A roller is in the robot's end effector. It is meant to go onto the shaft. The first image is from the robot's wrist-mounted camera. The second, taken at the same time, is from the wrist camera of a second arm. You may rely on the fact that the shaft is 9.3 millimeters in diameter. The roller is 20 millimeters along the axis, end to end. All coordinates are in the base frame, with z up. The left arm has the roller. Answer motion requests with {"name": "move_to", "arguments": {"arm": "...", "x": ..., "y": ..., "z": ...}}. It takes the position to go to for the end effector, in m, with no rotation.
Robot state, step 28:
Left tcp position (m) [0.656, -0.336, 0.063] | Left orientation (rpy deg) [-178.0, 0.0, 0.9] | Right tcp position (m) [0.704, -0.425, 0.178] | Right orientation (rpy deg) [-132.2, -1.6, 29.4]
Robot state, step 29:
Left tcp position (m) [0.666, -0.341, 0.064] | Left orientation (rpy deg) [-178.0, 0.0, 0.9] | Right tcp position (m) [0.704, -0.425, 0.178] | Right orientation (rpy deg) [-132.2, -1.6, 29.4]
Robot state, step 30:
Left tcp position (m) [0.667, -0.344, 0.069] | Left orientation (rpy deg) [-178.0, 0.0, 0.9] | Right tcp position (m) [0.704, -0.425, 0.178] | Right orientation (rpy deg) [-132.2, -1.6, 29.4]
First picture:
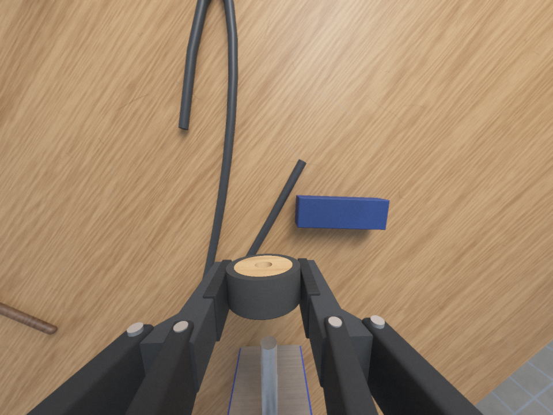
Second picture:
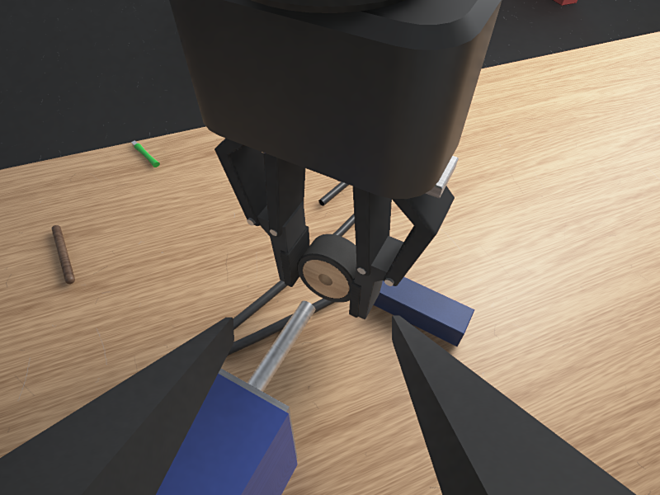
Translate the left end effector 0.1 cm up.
{"name": "move_to", "arguments": {"arm": "left", "x": 0.667, "y": -0.344, "z": 0.070}}
